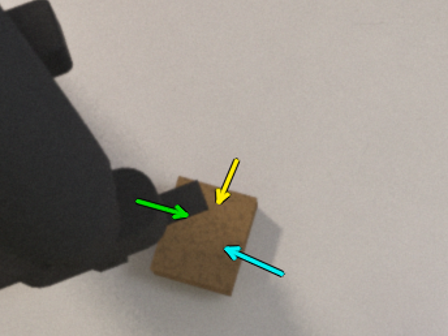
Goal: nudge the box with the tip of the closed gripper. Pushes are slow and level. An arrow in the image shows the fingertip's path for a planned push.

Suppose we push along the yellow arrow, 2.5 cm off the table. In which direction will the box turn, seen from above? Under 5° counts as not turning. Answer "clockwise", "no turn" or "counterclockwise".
no turn
